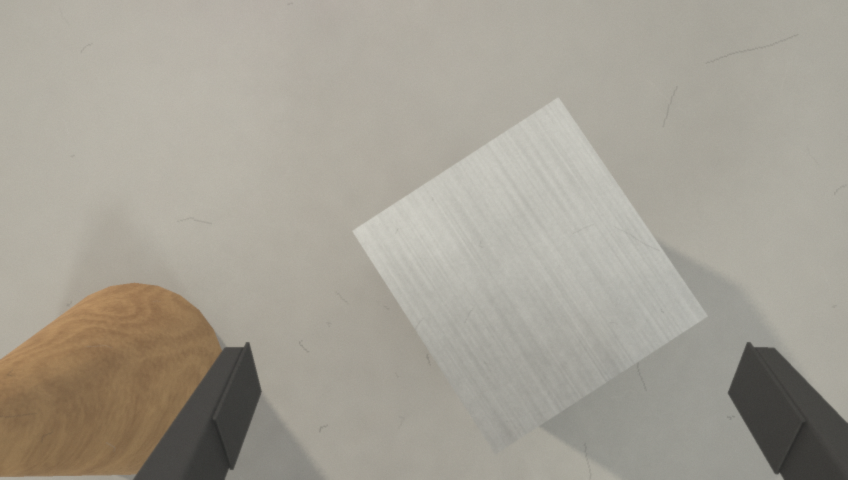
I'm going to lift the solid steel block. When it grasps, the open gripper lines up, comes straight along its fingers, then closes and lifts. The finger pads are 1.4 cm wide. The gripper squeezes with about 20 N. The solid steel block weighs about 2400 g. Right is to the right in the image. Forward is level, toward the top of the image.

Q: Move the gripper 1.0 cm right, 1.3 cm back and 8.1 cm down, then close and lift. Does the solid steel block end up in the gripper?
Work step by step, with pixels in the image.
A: Open fingertips: (362, 364) and (640, 365)
Their height above the table: 2.1 cm
Way in: clear.
The fingers overlap it by 2.8 cm from their tips.
They meet a corner or a slope.
That's too steep for friction to hold.
Answer: No

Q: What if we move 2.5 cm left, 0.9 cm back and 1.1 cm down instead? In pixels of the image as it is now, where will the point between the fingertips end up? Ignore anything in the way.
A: (374, 396)

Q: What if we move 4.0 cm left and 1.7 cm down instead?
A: (315, 354)
